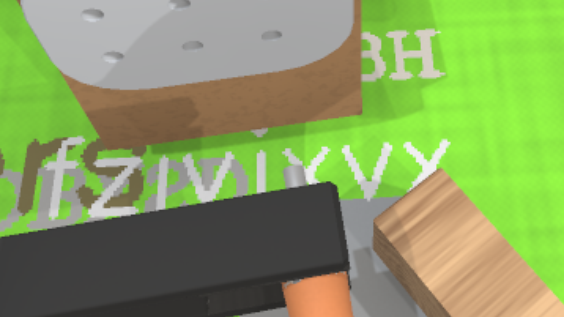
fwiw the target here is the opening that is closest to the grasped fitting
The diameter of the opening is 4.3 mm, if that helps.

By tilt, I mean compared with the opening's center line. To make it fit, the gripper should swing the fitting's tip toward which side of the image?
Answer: Right
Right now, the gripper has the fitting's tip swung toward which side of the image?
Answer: Left
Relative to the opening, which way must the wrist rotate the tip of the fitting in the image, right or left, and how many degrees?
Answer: Right, 4.0 degrees
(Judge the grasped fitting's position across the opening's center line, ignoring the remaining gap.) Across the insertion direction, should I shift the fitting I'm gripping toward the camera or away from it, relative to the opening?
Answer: I should shift it away from the camera.
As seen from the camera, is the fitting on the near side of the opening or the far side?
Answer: near
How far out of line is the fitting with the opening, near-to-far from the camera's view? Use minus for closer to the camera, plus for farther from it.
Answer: -1.4 mm
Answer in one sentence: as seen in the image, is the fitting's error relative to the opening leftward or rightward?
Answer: Its error is rightward.
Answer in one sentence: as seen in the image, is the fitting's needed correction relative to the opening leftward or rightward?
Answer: Its needed correction is leftward.
